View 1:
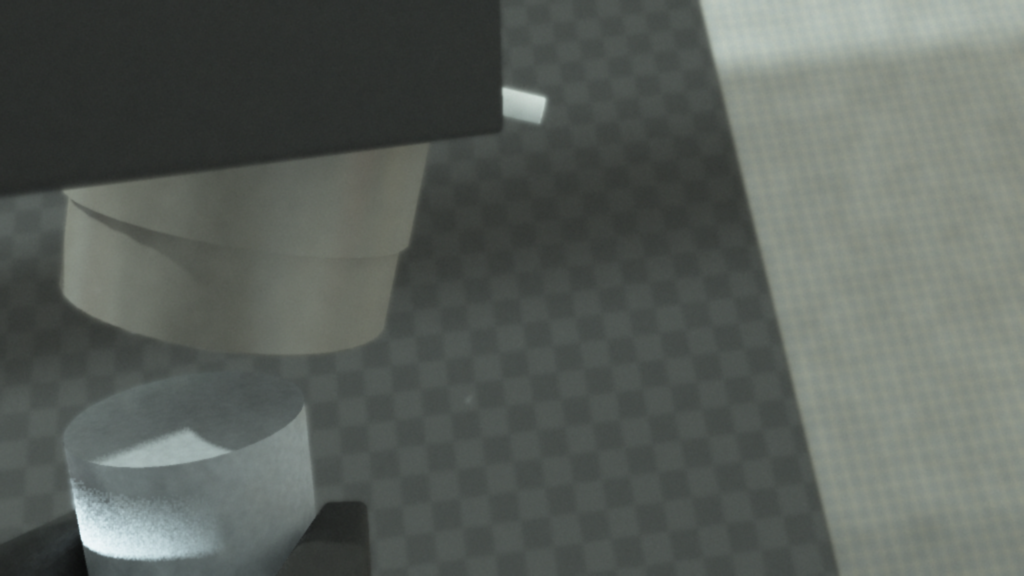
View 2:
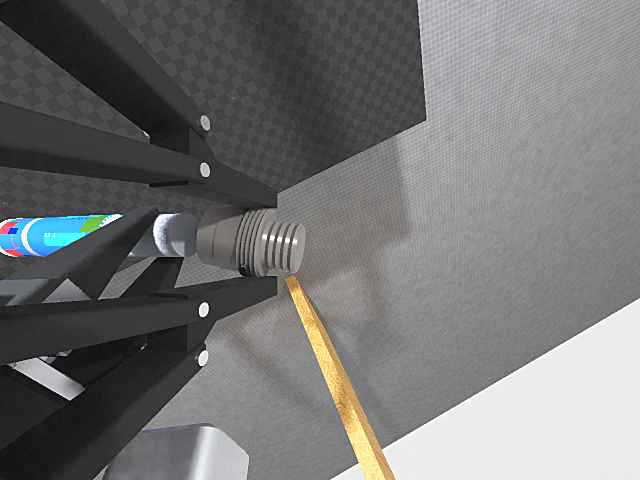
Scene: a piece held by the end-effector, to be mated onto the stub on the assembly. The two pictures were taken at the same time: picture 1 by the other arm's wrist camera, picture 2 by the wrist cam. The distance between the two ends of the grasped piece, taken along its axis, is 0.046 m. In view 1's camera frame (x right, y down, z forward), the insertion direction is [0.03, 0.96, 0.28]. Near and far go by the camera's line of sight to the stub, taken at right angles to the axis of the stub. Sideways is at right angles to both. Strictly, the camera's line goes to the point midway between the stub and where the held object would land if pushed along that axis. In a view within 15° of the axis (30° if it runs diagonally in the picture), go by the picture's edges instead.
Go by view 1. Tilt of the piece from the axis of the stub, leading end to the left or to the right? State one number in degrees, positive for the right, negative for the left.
-14

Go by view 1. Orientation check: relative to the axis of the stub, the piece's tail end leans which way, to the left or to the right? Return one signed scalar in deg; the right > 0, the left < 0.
14

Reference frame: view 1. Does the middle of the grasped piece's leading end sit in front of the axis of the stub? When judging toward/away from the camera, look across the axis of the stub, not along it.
no
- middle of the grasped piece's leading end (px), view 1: (232, 300)
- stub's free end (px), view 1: (189, 412)
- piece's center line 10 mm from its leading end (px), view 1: (247, 202)
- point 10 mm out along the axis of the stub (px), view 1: (175, 315)
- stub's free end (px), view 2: (187, 235)
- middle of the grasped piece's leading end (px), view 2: (211, 235)
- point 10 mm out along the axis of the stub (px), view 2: (203, 235)
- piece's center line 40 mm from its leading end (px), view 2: (287, 247)
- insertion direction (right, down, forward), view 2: [-0.95, 0.01, 0.31]
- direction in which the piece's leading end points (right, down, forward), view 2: [-0.98, -0.15, 0.12]
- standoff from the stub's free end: 10.0 mm
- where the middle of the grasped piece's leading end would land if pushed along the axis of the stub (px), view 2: (195, 235)
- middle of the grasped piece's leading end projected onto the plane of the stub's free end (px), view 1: (244, 393)

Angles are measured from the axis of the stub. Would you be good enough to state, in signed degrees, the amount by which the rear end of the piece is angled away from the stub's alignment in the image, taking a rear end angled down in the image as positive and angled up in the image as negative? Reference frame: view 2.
+9°

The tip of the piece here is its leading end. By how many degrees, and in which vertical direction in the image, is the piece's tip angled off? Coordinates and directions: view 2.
9° up
